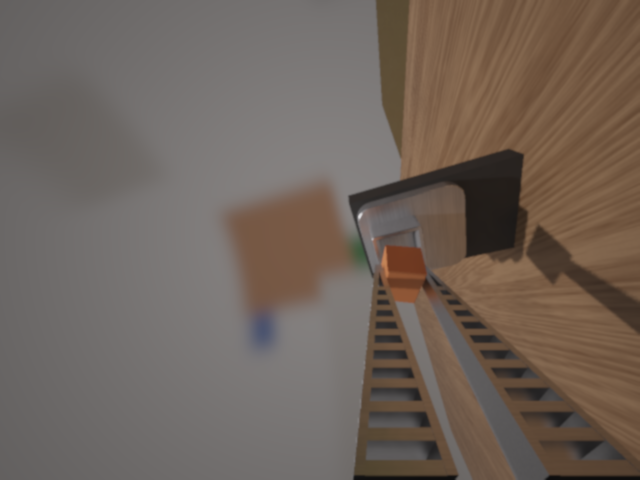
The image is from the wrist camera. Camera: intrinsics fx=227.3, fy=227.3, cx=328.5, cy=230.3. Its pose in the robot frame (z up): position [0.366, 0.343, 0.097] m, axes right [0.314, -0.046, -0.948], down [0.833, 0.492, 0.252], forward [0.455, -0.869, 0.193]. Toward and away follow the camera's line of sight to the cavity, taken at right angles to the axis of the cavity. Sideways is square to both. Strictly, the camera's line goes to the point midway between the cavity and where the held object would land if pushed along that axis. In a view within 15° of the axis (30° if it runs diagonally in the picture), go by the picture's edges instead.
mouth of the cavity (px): (401, 255)
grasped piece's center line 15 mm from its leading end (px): (401, 281)
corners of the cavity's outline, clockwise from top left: (379, 241), (416, 232), (421, 269), (388, 276)
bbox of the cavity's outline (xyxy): [379, 232, 421, 276]
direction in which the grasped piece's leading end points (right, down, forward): [0.13, -0.66, 0.74]
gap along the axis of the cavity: 11 mm
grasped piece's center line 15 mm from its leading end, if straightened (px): (404, 278)
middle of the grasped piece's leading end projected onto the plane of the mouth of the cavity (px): (394, 250)
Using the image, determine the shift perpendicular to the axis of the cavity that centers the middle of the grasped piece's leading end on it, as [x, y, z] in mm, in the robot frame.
[5.5, -0.2, -3.3]
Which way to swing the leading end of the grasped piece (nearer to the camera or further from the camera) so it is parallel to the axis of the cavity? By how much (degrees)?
further, 7°
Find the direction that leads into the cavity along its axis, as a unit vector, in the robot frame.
[-0.04, -1.00, 0.00]
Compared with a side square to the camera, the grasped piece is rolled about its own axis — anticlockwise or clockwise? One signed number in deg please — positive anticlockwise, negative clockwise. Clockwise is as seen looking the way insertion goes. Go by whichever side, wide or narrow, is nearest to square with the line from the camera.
-15
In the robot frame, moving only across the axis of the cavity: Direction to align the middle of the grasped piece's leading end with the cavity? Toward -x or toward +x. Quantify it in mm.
+x, 6 mm
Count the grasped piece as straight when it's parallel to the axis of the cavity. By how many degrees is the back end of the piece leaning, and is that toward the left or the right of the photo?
9°, toward the left.
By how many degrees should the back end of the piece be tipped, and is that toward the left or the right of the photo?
9°, toward the right.
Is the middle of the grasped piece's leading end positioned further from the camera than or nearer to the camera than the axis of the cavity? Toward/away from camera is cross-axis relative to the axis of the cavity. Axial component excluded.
nearer
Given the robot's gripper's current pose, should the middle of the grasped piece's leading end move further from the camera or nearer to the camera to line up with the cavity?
further
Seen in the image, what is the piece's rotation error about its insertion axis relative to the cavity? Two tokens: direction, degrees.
clockwise 18
